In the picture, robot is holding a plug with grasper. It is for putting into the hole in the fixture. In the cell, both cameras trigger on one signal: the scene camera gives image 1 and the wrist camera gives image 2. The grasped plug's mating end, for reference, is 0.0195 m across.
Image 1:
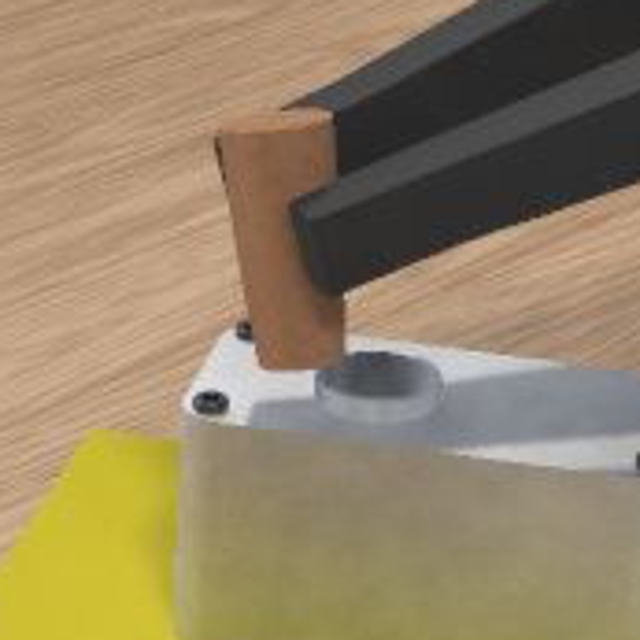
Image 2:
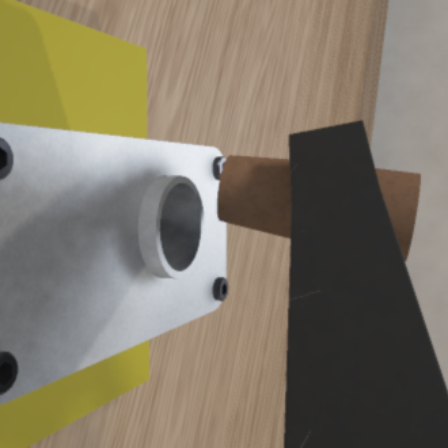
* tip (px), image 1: (302, 359)
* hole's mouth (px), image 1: (378, 374)
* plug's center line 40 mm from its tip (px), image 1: (278, 144)
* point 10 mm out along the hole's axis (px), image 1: (382, 324)
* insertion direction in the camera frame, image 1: [-0.08, 0.94, 0.33]
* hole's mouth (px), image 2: (182, 227)
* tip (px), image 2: (225, 188)
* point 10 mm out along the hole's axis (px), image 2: (222, 228)
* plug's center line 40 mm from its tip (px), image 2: (393, 215)
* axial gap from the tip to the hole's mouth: 5 mm
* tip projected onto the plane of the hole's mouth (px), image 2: (206, 188)
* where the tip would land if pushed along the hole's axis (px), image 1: (301, 385)

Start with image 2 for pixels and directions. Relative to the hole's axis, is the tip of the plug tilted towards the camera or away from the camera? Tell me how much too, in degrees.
towards, 12 degrees

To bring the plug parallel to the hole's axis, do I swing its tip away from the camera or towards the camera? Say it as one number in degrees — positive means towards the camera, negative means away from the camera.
-12

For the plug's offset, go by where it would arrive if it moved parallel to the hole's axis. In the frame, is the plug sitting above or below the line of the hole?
Above

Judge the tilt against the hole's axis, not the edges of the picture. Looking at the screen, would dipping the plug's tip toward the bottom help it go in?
Yes

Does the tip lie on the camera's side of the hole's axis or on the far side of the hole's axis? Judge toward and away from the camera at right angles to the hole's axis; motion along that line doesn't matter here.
far side

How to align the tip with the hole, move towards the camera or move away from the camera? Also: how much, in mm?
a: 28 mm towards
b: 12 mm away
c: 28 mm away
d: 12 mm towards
d

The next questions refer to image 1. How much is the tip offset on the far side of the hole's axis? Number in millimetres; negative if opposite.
-6

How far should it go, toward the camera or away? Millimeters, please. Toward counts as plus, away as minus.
-6 mm

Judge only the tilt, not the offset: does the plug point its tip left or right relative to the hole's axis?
right
